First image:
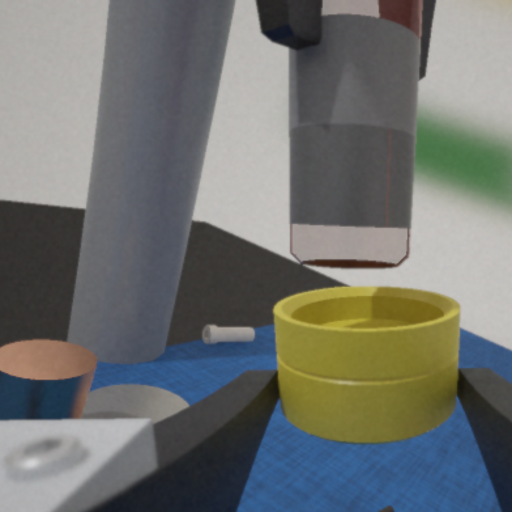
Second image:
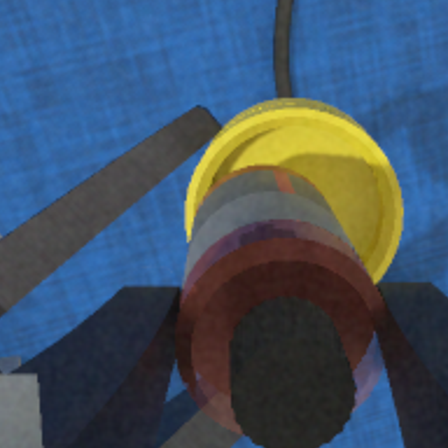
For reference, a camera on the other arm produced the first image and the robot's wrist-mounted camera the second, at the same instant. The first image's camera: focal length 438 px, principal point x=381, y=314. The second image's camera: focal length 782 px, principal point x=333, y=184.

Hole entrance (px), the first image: x=367, y=303
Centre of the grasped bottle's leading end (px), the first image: x=350, y=263
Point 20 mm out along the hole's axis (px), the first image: x=366, y=214
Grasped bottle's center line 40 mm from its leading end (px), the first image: x=354, y=56
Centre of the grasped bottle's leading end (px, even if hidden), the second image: x=263, y=231
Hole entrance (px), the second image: x=295, y=217
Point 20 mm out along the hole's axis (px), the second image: x=297, y=245
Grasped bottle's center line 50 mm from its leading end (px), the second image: x=283, y=339
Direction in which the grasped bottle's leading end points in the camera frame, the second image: [-0.14, -0.20, 0.97]
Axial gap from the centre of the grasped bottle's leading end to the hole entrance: 10 mm
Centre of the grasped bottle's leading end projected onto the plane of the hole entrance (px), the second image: x=264, y=218
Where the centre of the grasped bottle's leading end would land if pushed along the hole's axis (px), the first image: x=351, y=309

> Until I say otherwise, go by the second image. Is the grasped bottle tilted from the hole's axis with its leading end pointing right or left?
Left

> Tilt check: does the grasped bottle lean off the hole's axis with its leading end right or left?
Left

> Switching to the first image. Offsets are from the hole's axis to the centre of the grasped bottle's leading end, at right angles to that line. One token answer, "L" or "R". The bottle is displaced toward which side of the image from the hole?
L

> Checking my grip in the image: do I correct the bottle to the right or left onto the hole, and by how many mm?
Right, 4 mm
